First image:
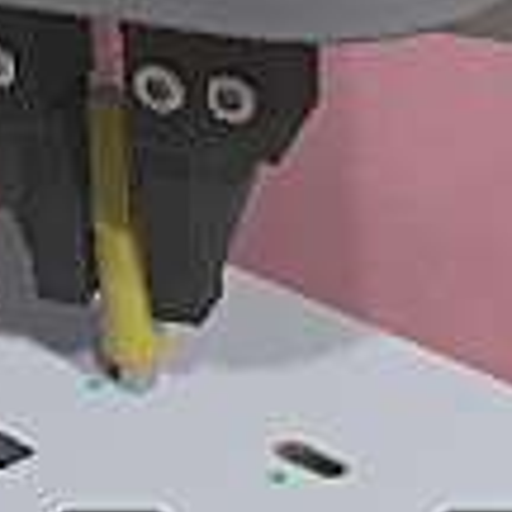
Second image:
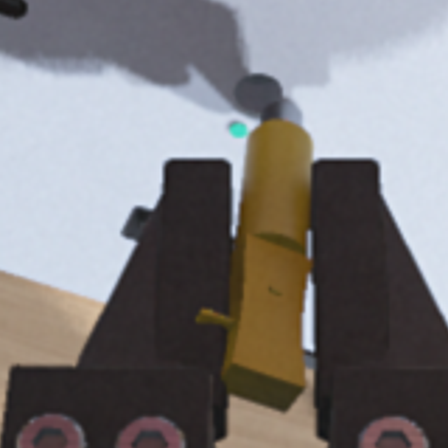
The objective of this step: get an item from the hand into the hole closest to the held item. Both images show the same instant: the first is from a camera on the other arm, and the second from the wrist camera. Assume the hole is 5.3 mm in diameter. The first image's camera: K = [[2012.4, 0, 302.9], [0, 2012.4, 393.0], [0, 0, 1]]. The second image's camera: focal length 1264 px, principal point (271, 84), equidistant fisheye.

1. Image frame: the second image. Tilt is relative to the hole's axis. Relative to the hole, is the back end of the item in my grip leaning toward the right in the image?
No
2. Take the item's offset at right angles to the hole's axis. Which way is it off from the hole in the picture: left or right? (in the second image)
Right
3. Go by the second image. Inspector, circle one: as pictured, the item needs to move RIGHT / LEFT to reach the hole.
Left
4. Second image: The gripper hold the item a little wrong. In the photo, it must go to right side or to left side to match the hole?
Left side
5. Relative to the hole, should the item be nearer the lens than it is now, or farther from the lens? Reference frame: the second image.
Nearer
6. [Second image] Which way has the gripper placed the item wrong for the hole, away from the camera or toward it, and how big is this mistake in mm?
Away from the camera, 3.0 mm.
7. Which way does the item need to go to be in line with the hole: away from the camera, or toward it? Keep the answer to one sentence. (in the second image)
It needs to go toward the camera.
